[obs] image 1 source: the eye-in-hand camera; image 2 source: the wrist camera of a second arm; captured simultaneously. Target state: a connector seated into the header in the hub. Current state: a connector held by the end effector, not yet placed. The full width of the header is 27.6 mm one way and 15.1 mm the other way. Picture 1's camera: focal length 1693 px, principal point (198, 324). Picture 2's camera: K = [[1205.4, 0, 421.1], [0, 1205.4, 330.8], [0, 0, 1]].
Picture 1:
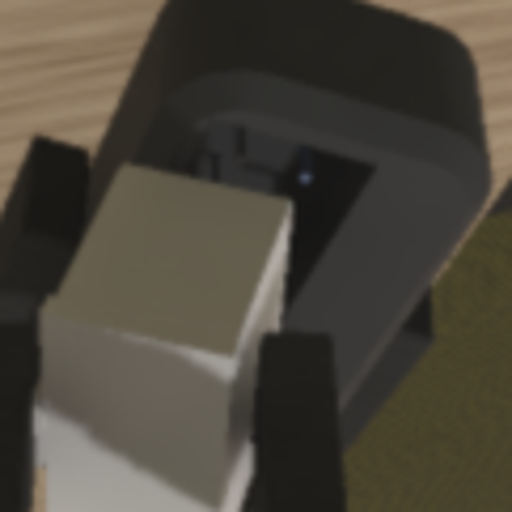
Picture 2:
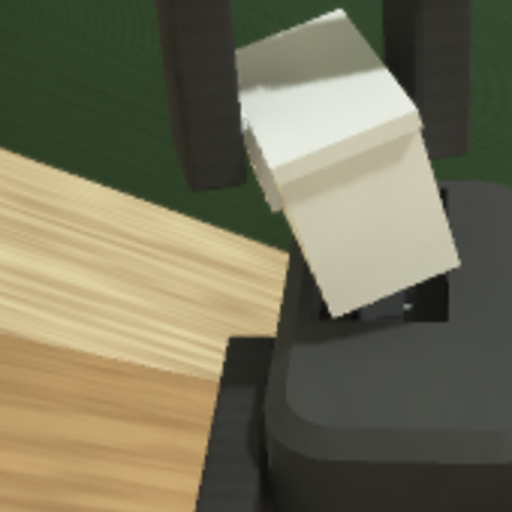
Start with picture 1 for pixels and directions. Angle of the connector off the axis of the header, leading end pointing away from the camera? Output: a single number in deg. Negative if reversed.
5

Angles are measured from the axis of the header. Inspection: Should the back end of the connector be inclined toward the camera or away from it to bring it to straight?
The back end should be inclined 5° away from the camera.
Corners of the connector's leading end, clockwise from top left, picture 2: (278, 201), (388, 156), (461, 267), (333, 320)
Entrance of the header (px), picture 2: (383, 248)
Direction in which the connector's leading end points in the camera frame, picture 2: [0.26, 0.74, 0.62]

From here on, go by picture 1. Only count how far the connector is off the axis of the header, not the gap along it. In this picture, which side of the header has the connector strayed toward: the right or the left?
It has strayed toward the left.

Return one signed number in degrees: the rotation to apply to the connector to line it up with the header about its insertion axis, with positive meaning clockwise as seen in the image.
19
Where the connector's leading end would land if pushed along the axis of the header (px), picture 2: (363, 261)
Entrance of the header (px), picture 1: (234, 249)

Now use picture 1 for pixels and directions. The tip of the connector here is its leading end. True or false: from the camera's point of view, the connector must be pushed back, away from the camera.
False

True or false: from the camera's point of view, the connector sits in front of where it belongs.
False
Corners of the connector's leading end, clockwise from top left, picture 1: (123, 161), (292, 198), (269, 420), (121, 384)
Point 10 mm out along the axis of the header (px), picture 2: (383, 175)
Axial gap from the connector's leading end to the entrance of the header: 4.2 mm
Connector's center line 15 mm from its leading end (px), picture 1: (150, 419)

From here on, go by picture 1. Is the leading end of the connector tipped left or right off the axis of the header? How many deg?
Right, 15°

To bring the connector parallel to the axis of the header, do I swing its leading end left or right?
Left
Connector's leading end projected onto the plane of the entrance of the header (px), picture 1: (201, 263)
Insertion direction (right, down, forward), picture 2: [-0.02, 0.78, 0.62]
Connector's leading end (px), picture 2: (363, 231)
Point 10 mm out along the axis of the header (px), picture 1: (234, 335)
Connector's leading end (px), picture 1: (200, 297)
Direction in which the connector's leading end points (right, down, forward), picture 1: [0.28, -0.67, 0.69]

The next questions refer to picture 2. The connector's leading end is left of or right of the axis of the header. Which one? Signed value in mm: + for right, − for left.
-2.3

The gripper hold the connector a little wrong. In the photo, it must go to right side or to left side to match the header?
Right side
